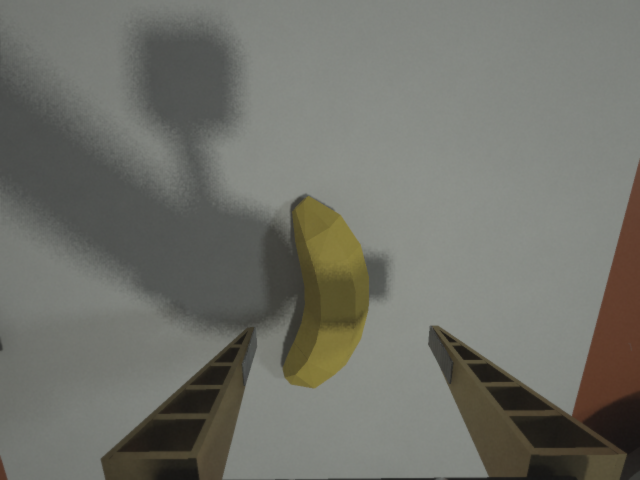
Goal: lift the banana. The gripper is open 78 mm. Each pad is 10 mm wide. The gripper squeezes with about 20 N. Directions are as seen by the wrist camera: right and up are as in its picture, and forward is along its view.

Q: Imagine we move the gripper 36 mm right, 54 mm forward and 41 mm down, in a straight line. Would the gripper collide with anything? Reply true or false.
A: true

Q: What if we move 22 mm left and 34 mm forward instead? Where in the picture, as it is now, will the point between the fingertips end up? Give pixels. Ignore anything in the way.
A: (298, 318)
